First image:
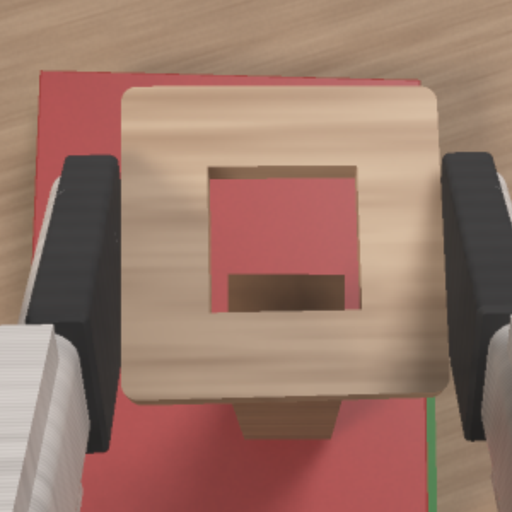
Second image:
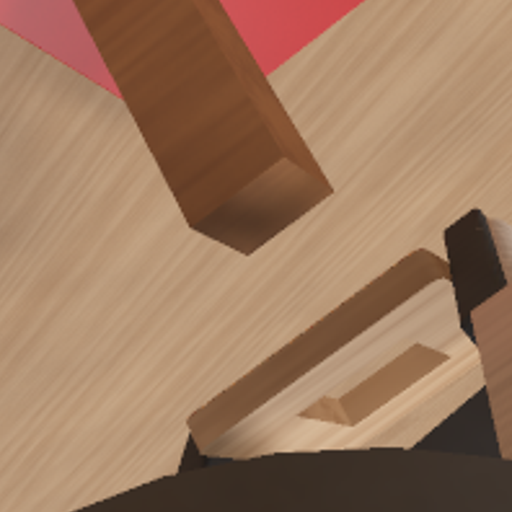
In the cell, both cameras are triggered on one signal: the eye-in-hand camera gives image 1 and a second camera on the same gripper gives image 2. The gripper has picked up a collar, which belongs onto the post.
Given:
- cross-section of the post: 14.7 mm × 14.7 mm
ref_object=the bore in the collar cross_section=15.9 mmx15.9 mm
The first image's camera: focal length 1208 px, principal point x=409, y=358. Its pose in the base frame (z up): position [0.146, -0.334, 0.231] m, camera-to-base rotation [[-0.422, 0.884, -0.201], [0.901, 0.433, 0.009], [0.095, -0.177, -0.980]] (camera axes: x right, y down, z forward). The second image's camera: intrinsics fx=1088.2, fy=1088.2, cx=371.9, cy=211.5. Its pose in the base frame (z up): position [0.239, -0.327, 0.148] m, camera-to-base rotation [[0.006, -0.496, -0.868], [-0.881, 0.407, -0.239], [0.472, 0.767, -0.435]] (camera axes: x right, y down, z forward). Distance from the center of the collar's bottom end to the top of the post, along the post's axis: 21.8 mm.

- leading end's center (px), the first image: x=284, y=248
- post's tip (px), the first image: x=286, y=330
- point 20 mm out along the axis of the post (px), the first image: x=285, y=294
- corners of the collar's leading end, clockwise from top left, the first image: x=126, y=102, x=431, y=101, x=445, y=397, x=126, y=406
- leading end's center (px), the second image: x=360, y=356
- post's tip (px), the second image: x=265, y=209
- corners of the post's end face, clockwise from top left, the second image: x=190, y=228, x=284, y=156, x=334, y=191, x=248, y=256
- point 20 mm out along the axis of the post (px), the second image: x=337, y=338
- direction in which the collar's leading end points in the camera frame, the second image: [-0.47, -0.77, 0.43]
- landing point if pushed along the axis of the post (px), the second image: x=282, y=218
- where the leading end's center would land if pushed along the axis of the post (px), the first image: x=285, y=294

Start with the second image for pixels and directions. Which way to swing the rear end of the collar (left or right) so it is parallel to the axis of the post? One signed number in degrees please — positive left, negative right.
0

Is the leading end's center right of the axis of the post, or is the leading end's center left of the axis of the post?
right

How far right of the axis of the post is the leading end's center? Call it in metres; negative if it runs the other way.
0.001

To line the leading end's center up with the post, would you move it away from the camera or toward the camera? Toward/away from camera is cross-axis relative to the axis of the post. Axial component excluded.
toward

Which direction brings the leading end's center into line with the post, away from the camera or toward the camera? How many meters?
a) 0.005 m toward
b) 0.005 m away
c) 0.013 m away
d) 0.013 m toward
a

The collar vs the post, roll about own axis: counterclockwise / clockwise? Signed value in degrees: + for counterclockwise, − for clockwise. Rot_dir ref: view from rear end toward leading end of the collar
2
